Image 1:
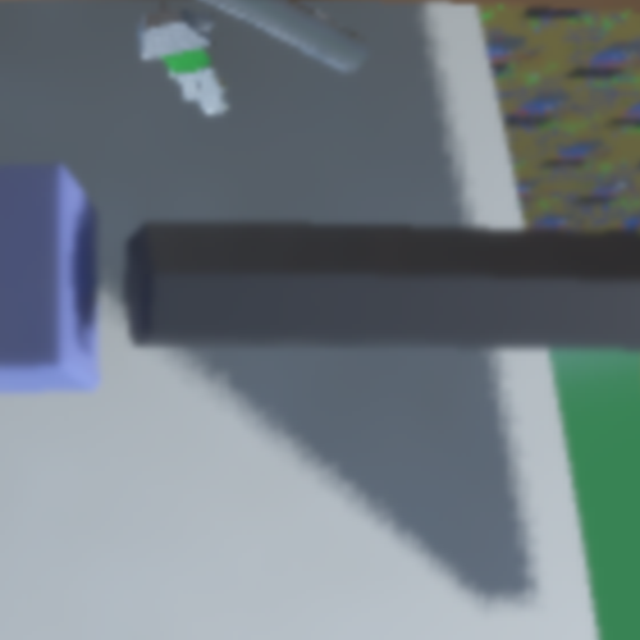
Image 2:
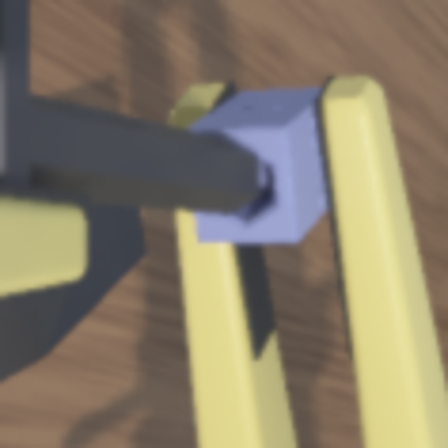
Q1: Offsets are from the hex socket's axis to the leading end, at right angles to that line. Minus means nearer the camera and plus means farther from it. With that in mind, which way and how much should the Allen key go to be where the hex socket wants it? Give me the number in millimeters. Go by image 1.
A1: -1.8 mm

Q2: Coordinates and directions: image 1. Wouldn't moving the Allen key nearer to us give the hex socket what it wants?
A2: Yes

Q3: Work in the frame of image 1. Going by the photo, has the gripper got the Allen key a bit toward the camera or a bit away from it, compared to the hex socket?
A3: A bit away from the camera, 1.8 mm.

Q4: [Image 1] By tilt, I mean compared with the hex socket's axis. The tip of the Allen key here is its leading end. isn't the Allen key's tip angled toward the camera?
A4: yes
